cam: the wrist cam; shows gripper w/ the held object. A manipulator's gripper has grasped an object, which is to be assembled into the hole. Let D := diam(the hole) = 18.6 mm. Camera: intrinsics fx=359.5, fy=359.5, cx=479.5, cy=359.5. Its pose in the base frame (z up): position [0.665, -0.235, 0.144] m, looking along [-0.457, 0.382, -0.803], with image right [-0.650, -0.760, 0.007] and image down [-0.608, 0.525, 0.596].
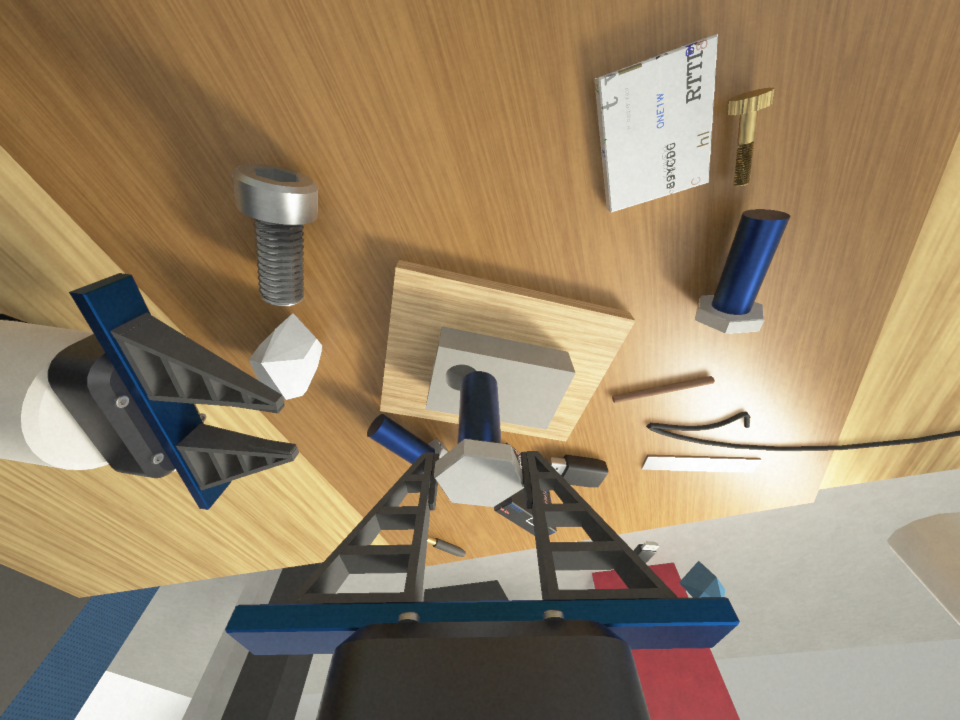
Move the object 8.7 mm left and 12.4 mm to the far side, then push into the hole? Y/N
Yes. It's already straight, so go ahead.

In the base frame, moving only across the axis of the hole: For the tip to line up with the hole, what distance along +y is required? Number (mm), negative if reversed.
14.8

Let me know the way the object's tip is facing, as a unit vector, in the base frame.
[0.00, 0.00, -1.00]

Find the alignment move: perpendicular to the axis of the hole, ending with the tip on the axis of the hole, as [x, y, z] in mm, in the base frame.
[-3.3, 14.8, 0.0]

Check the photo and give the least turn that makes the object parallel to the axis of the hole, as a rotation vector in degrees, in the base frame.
[0, 0, 0]

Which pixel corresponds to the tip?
[479, 385]

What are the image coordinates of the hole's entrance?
[462, 378]

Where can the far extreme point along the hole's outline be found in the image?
[461, 390]

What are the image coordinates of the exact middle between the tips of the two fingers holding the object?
[480, 456]

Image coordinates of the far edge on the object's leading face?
[478, 399]

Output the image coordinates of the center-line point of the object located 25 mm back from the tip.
[479, 424]

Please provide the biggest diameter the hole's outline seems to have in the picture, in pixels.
34

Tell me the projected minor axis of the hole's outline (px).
26

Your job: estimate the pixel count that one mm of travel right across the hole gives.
1.8

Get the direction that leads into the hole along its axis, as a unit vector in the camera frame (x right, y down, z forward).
[-0.01, -0.60, 0.80]

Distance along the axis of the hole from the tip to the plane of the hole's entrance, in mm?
20.4 mm

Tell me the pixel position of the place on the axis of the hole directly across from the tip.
[460, 404]

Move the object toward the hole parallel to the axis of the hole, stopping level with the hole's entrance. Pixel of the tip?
[478, 360]

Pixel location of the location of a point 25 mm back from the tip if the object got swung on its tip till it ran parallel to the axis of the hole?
[479, 424]
